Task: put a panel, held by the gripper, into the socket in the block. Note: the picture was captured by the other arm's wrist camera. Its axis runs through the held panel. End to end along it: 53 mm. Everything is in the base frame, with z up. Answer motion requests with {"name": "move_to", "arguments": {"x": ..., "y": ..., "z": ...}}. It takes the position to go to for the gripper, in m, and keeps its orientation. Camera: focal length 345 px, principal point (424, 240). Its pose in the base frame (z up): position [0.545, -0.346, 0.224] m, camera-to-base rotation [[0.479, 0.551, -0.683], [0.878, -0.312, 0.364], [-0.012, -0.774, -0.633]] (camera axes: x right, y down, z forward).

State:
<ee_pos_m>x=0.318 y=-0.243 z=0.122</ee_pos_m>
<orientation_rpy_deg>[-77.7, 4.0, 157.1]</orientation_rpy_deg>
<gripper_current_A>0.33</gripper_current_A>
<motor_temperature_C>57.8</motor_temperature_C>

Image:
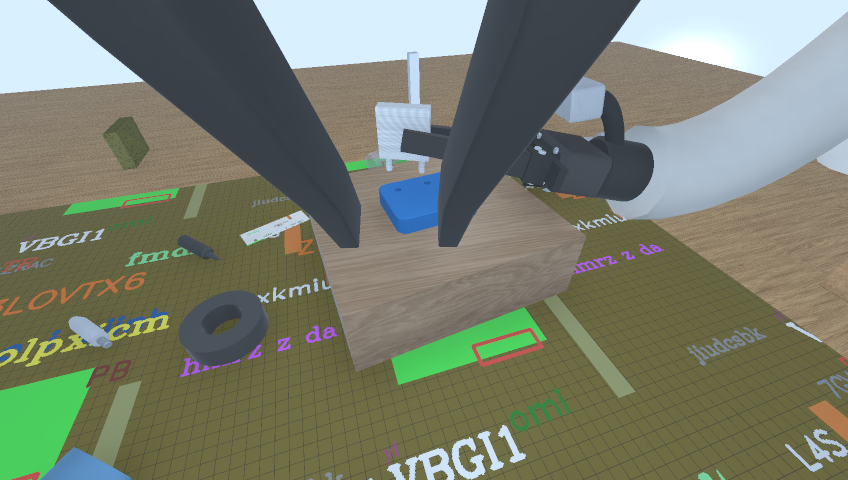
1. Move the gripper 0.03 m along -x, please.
{"name": "move_to", "arguments": {"x": 0.288, "y": -0.243, "z": 0.122}}
